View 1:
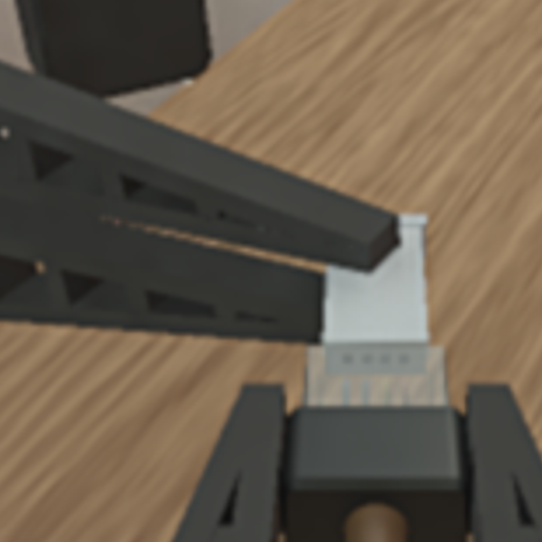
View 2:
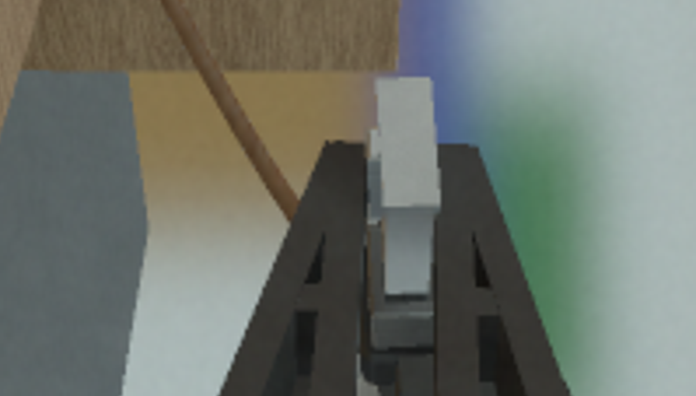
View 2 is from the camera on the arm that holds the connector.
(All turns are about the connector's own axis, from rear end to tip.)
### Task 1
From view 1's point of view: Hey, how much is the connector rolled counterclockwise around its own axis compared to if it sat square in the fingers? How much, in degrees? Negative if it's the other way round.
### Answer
-5

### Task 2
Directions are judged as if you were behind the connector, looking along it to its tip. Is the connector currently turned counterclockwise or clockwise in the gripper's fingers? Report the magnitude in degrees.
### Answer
counterclockwise, 5 degrees

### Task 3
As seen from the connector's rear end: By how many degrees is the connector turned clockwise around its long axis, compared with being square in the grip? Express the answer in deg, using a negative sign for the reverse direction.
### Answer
-5

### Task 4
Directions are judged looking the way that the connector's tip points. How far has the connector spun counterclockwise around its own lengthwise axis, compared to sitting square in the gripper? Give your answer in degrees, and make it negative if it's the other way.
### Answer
5
